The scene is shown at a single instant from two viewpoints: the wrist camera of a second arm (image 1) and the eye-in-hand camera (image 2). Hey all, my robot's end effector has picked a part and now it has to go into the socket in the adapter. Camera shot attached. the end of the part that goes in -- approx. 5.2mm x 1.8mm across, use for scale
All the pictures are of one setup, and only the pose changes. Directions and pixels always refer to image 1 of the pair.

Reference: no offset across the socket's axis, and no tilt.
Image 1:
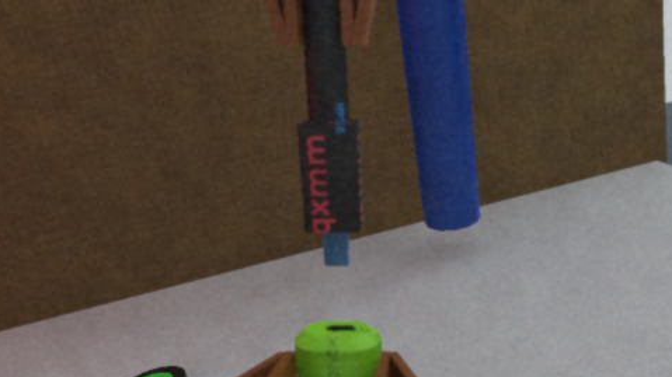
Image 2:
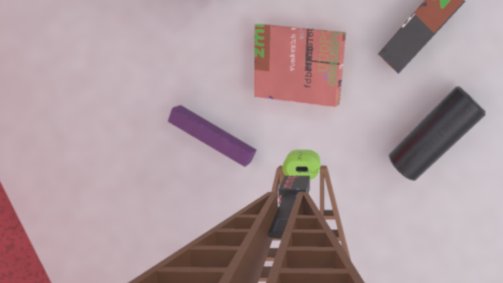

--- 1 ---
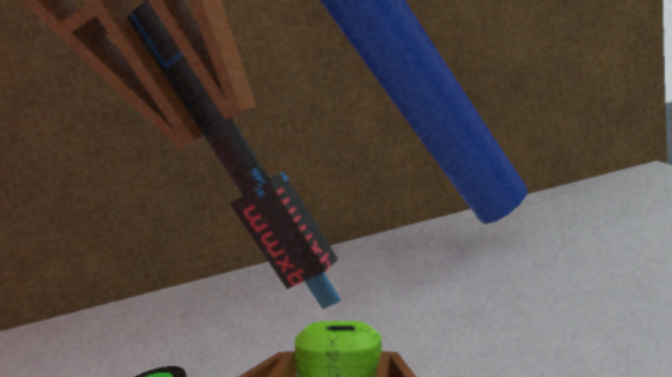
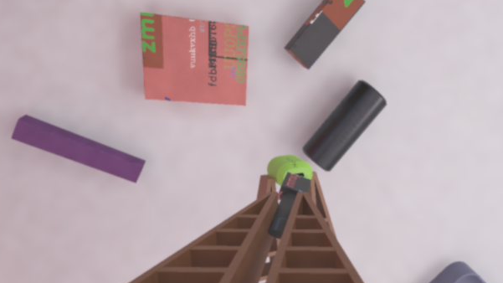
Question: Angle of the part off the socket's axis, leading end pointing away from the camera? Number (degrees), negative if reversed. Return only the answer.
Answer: -6
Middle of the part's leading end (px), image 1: (331, 304)
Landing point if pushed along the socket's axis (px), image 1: (333, 325)
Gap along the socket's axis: 5 mm

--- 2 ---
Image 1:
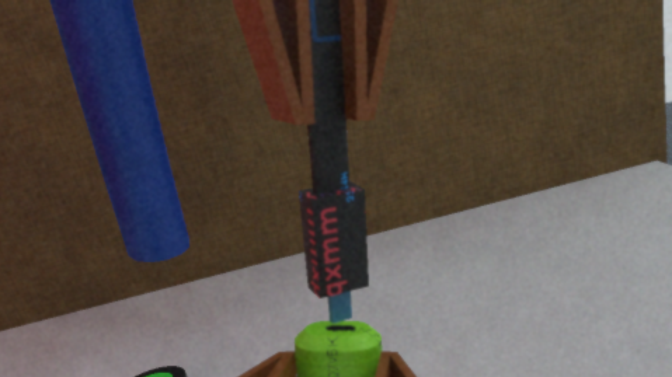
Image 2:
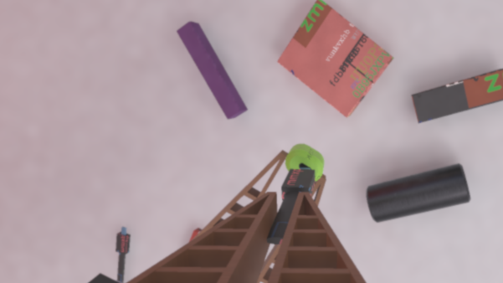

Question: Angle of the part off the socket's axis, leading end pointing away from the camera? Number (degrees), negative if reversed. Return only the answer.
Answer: +6
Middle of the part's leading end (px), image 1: (340, 319)
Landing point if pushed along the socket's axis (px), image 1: (341, 328)
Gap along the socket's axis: 2 mm

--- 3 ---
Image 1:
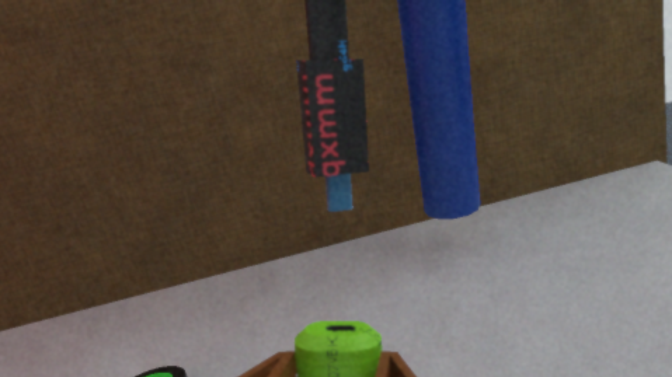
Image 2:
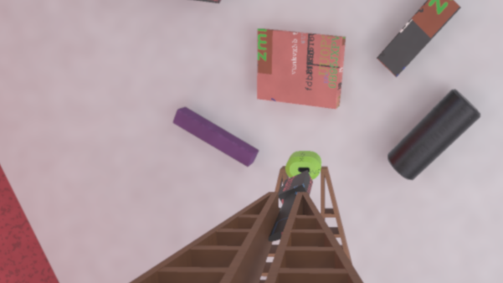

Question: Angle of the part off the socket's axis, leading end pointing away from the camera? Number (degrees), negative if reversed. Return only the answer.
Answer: +1
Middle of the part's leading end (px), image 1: (340, 209)
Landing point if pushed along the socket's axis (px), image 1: (346, 321)
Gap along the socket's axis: 25 mm
